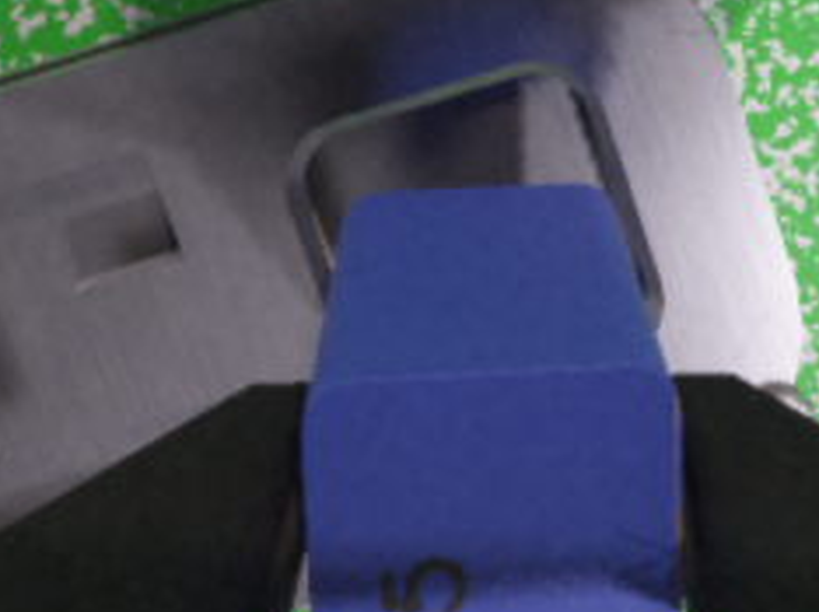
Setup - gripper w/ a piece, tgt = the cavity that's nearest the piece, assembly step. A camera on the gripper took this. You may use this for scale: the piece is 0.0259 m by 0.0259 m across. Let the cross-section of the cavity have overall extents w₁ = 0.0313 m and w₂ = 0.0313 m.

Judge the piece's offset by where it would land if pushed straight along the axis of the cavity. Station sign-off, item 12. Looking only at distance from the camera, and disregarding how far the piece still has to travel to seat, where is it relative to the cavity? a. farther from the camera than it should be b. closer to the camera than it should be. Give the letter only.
a
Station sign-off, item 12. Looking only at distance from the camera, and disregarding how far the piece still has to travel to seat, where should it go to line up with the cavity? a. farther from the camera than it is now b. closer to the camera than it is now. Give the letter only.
b
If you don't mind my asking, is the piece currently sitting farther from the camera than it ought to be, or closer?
farther
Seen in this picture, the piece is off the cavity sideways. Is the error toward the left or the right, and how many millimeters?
Toward the right, 1.4 mm
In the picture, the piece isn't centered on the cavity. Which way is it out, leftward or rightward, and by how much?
Rightward, 1.4 mm
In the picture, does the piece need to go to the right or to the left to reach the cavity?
It needs to go to the left.
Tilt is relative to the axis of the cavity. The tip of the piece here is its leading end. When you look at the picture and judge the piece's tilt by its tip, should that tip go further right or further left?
The tip should go further right.
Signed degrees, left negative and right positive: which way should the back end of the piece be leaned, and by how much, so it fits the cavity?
-4°
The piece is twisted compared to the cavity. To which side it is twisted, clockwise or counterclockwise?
Clockwise
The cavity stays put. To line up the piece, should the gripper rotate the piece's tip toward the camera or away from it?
Rotate the tip 2° toward the camera.
